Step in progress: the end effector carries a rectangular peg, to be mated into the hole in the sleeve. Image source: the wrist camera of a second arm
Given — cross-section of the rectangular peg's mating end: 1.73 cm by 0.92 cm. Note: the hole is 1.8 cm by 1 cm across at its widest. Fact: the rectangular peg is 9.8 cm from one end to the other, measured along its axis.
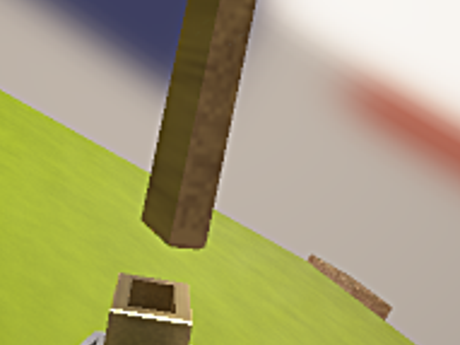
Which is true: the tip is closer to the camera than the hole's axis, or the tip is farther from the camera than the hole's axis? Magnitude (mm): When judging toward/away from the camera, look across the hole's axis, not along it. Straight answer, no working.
farther, 9.0 mm
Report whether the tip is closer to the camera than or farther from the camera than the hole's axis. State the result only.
farther
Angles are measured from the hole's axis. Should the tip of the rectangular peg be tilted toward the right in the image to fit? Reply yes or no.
yes
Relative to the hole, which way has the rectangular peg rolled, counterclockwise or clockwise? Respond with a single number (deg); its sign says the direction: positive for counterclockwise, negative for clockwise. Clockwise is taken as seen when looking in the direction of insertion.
24
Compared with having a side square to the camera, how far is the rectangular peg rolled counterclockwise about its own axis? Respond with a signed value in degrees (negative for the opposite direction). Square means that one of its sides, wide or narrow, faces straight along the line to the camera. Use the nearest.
27
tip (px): (171, 236)
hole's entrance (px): (152, 295)
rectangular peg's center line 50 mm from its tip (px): (214, 27)
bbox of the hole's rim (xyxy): [127, 278, 175, 313]
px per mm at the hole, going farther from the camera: 1.5
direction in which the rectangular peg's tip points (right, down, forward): [-0.21, 0.98, -0.05]
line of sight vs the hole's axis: 72°
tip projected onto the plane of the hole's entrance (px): (163, 283)
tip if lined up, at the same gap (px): (160, 245)
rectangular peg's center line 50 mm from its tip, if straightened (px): (205, 26)
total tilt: 3°
